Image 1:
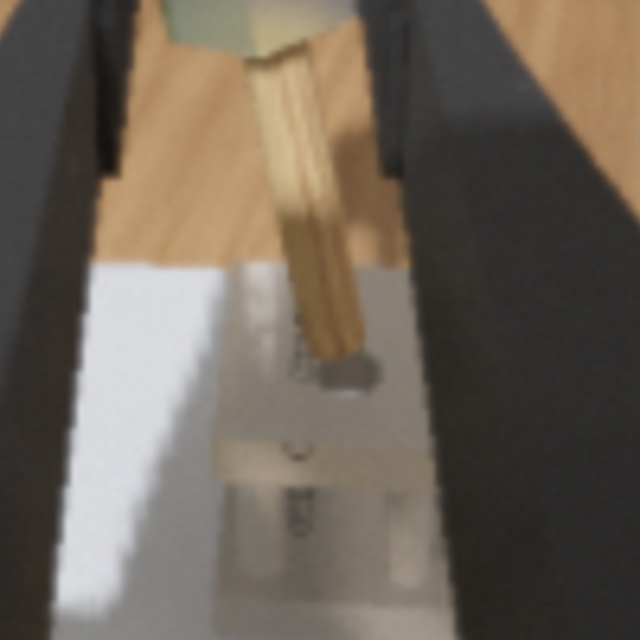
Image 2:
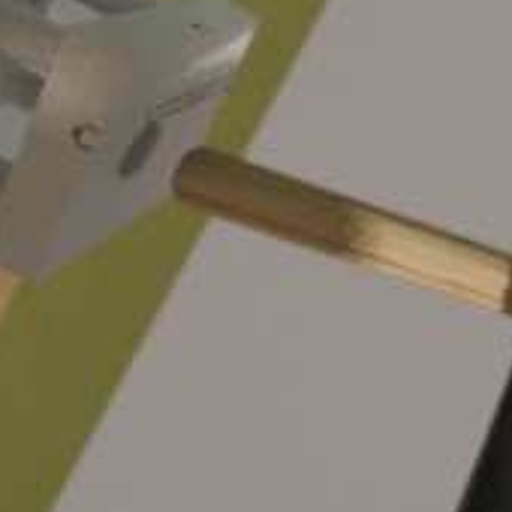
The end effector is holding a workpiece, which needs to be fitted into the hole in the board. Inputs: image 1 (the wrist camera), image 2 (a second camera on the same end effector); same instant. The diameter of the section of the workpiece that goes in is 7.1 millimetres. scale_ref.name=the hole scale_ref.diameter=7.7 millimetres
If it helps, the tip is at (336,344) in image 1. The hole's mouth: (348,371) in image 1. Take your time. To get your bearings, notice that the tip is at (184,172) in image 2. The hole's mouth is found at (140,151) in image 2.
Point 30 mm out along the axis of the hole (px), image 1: (355,146)
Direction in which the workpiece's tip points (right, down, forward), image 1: [0.19, 0.90, 0.41]
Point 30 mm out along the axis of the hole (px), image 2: (382,276)
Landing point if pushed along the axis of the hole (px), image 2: (133,146)
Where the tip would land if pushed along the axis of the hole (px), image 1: (334,385)
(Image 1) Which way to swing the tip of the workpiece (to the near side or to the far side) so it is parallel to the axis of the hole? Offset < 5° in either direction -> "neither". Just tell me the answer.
neither
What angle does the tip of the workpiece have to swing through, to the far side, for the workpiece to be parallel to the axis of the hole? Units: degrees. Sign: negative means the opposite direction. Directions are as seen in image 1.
-1.1
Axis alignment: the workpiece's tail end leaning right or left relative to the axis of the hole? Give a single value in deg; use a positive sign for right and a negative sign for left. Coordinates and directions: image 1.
-10.6
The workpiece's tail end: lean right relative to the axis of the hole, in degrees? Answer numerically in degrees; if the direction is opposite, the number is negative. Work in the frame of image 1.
-10.6
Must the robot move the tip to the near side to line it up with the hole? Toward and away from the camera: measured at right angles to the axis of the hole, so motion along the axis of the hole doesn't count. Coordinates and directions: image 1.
No
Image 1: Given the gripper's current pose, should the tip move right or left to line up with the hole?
Right
